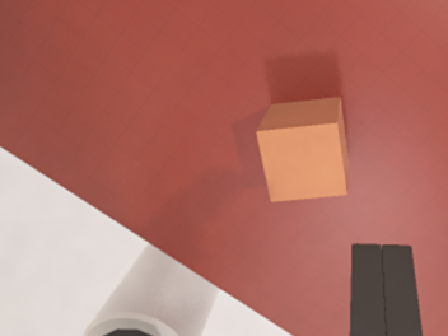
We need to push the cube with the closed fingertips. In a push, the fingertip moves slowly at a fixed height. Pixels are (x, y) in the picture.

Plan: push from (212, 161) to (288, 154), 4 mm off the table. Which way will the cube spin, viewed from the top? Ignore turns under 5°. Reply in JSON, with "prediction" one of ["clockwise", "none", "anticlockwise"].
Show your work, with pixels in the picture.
In the picture, it goes mostly right.
The center of mass is at (307, 147). Projected to the push's height, it's at (310, 135).
The push's line passes below the center of mass.
Pushing right, below the center of mass, turns it counterclockwise.
Answer: {"prediction": "anticlockwise"}
